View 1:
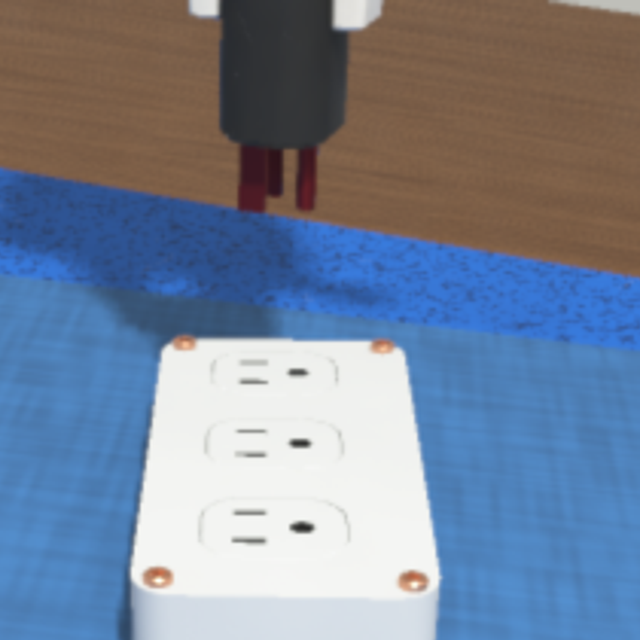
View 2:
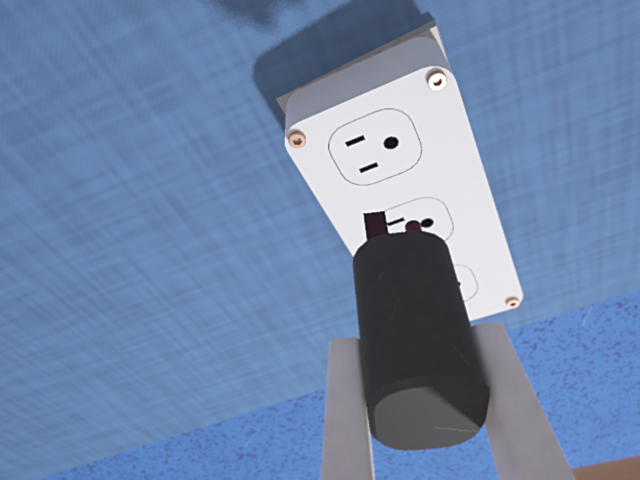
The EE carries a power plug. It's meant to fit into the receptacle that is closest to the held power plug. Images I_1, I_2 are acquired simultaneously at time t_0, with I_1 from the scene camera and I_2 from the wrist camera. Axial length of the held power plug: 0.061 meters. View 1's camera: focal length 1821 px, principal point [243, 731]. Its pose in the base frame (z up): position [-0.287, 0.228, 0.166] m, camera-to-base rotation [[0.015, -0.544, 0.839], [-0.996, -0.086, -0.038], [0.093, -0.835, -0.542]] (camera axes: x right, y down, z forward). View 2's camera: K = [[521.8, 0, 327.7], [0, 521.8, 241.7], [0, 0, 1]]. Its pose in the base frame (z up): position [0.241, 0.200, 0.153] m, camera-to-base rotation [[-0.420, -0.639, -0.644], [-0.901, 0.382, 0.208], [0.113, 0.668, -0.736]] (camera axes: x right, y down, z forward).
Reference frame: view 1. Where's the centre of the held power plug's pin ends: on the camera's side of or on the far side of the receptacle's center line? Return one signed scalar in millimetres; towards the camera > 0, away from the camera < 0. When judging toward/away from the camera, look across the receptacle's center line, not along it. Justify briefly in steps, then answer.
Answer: View 1: tip at [281, 206], receptacle at [274, 372]
View 2: tip at [392, 227], receptacle at [375, 149]
Let g be the gap along the axis, d the offset away from view 1's camera, and s the offset to the right in view 1
s ≈ 0.9 mm
In view 1 it looks 38.0 mm out along the axis: 0.93 g + 0.37 d = 38.0
In view 2 it looks 23.3 mm out along the axis: 0.57 g - 0.8 d - 0.17 s = 23.3
Solving: g = 40.9 mm, d = -0.2 mm
Answer: 0.2
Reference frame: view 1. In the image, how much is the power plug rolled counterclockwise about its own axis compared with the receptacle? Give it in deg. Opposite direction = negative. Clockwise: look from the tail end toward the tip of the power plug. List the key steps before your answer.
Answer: Across its tip, its midline runs from [248, 202] to [315, 210]
Matched to the receptacle, that would run from [246, 205] to [316, 207]
So it's rolled about 18° clockwise
Answer: -18
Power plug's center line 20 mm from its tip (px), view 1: [283, 118]
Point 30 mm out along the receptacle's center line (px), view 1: [276, 252]
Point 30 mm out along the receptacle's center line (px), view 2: [385, 204]
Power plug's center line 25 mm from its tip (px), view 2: [404, 291]
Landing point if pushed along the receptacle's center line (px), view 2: [377, 148]
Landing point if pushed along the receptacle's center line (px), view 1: [277, 372]
